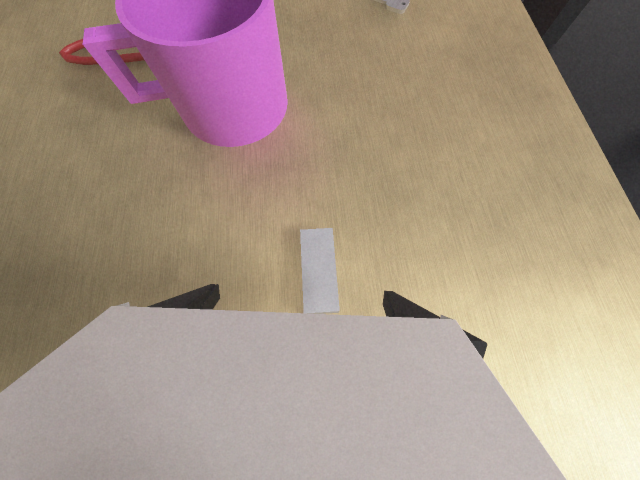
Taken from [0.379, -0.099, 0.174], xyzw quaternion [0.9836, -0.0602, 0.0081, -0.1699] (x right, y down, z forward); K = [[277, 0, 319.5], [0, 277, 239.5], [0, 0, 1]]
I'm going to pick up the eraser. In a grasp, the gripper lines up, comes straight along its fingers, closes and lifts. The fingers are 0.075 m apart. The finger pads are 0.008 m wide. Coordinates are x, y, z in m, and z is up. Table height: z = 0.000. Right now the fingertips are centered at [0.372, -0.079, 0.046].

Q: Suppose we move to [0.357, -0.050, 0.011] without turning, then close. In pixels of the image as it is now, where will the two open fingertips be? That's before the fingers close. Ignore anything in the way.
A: [215, 256] and [337, 260]

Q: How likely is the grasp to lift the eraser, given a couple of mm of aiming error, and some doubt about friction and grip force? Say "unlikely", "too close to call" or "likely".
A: too close to call
